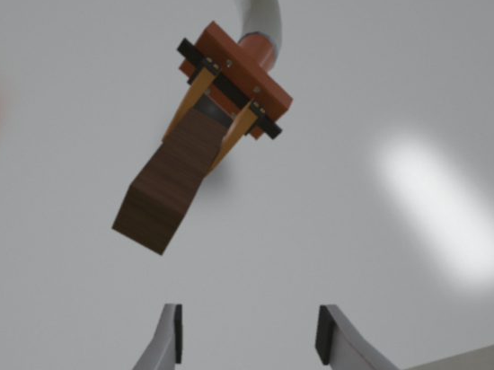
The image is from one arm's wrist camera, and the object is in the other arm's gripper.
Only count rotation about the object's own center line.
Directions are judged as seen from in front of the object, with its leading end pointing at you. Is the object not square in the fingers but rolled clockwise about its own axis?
no

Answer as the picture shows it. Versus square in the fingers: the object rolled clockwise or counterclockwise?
counterclockwise

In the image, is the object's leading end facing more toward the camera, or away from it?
toward
